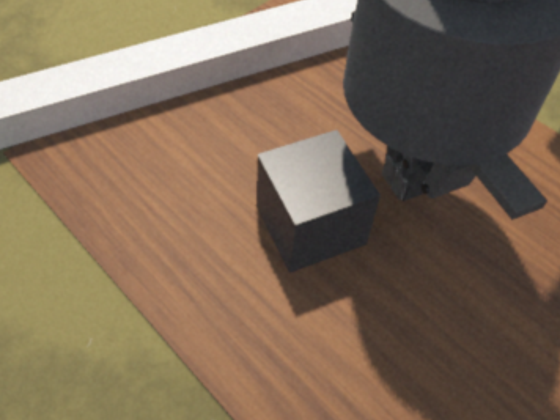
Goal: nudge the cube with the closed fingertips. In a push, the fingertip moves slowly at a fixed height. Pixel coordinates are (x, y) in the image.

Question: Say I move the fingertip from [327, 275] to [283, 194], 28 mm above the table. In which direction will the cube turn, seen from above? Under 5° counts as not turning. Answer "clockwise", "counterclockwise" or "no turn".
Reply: clockwise
